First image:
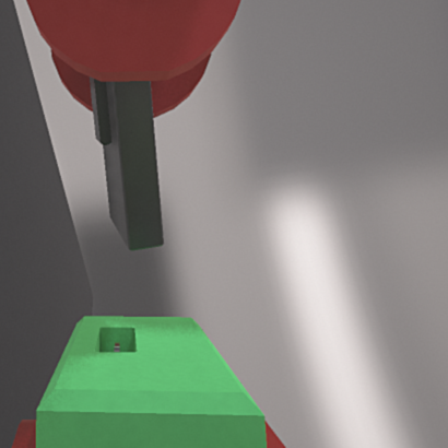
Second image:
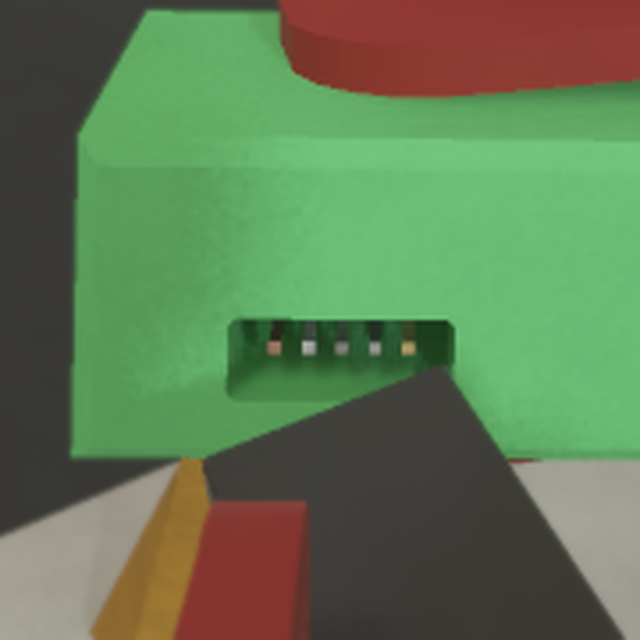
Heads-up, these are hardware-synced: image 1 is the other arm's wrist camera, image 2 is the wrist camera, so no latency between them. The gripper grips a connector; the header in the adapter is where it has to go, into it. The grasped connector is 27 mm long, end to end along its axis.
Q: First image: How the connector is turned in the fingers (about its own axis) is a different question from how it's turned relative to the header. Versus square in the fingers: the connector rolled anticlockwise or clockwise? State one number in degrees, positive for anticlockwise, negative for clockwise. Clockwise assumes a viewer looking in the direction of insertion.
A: 10
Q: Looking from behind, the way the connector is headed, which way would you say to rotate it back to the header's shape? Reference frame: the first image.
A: Clockwise.
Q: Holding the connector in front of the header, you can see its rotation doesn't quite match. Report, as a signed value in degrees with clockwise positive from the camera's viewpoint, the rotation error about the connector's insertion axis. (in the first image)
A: -11 degrees
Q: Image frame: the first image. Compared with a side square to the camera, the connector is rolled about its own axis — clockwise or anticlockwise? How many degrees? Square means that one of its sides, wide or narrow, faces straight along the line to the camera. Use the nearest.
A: 11° anticlockwise
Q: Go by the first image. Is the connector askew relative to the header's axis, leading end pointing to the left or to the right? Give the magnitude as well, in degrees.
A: 4° right
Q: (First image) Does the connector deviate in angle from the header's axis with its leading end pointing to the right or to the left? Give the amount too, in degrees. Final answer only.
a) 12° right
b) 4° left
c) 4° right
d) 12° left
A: c
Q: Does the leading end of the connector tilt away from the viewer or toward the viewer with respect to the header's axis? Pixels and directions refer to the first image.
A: Away
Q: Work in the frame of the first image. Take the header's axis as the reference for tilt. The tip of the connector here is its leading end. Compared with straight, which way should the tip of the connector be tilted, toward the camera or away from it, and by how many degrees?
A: Toward the camera, 20°
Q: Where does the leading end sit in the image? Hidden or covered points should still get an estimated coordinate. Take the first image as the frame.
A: [134, 230]
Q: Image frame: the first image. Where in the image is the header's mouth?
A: [116, 338]
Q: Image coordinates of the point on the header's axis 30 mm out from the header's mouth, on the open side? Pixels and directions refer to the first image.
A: [114, 110]
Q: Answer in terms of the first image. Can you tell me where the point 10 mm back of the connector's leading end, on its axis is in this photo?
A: [127, 158]
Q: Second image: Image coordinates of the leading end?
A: [331, 445]
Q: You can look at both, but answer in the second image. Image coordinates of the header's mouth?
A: [340, 360]
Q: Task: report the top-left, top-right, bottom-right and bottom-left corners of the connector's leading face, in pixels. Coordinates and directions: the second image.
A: [199, 454], [444, 359], [455, 436], [214, 535]
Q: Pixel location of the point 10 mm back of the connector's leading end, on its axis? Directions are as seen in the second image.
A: [399, 581]
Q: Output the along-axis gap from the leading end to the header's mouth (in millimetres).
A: 13.5
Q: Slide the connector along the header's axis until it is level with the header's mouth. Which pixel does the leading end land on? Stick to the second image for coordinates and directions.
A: [340, 317]
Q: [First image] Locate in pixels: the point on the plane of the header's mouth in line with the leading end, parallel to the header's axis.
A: [136, 338]
